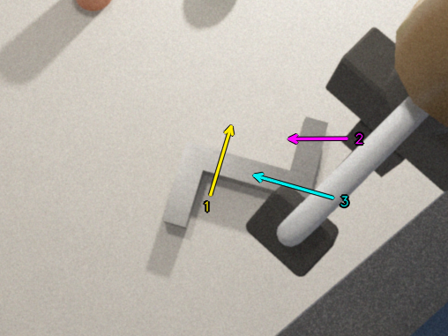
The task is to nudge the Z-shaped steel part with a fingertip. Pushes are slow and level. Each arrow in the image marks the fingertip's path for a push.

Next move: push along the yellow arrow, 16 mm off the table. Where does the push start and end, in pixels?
From [210, 194] to [231, 126]

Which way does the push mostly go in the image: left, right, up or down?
up

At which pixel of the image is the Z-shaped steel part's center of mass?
[246, 172]

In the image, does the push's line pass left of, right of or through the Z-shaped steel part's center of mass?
Left of it

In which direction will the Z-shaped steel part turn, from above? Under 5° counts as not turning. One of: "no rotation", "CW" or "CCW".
CW
